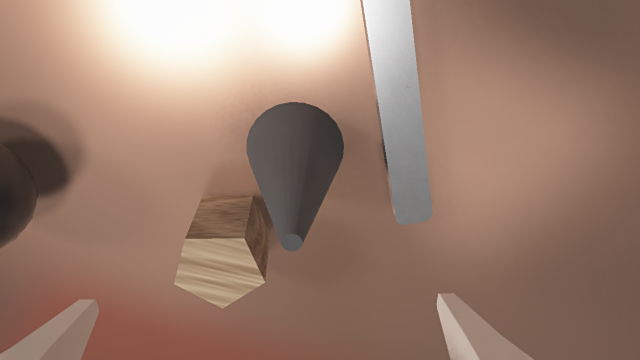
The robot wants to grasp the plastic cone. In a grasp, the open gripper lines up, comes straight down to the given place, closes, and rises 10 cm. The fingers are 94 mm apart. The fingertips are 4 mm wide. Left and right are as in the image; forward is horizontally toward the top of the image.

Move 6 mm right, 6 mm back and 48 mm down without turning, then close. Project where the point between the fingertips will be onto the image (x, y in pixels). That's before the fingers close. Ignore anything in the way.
[293, 225]

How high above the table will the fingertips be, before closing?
71 mm

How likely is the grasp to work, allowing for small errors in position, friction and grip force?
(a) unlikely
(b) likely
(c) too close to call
b

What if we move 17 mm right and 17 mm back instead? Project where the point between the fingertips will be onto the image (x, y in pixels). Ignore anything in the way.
[330, 344]
